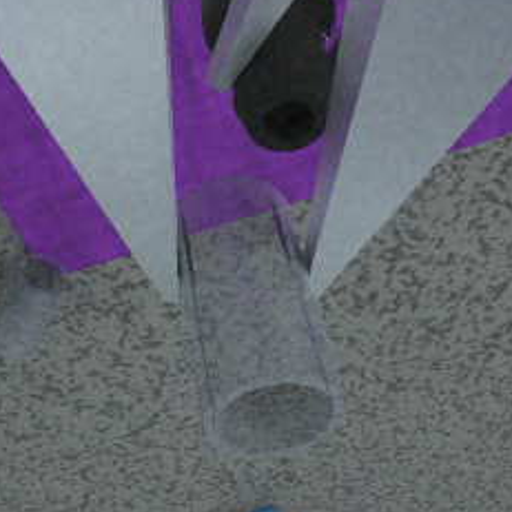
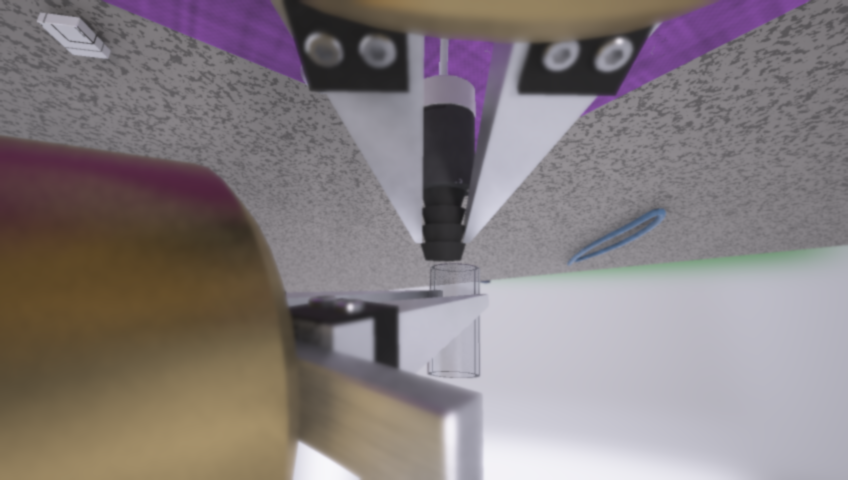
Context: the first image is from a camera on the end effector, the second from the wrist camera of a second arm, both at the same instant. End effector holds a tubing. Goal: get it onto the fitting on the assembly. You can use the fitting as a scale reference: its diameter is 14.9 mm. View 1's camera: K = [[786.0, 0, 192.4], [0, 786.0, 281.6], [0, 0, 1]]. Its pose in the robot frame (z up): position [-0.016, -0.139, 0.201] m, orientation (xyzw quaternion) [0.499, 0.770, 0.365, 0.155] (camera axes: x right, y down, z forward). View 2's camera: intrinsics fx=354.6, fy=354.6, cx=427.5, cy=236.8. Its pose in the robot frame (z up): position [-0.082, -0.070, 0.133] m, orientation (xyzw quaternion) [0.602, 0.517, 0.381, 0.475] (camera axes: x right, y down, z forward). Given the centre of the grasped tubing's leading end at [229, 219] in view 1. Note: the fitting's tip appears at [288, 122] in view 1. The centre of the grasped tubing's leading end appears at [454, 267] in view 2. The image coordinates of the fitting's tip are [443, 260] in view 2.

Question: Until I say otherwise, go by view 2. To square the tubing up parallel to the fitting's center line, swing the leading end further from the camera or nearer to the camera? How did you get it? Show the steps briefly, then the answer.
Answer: If it were straight, the tubing would be seen about 88° from end-on
It's seen about 80° from end-on
Its back end leans 88 - 80 = 8° nearer to the camera, so its leading end points further from the camera
Final answer: Nearer

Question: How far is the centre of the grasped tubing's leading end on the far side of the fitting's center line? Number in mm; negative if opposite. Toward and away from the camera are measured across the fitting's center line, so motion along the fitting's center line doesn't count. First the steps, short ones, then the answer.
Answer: View 2: leading end at [454, 267], fitting at [443, 260]
View 1: leading end at [229, 219], fitting at [288, 122]
Let g be the gap along the axis, d the offset away from view 2's camera, and s the offset to the right in view 2
s ≈ 4.1 mm
In view 2 it looks 2.7 mm out along the axis: 1.0 g + 0.05 d = 2.7
In view 1 it looks -12.0 mm across the axis (right is positive): -0.75 d + 0.66 s = -12.0
Solving: g = 1.7 mm, d = 19.6 mm
Final answer: 19.6
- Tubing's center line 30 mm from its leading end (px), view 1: [263, 369]
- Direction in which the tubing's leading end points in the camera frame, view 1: [-0.12, -0.72, 0.68]
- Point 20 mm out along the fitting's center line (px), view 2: [443, 323]
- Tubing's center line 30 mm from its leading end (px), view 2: [453, 350]
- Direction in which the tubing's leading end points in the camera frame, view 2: [0.03, -0.97, 0.25]
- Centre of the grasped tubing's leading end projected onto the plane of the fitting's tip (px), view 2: [454, 263]
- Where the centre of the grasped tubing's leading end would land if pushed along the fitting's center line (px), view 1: [228, 211]

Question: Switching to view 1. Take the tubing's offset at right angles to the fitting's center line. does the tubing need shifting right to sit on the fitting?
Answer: yes

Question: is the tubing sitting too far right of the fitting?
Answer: no
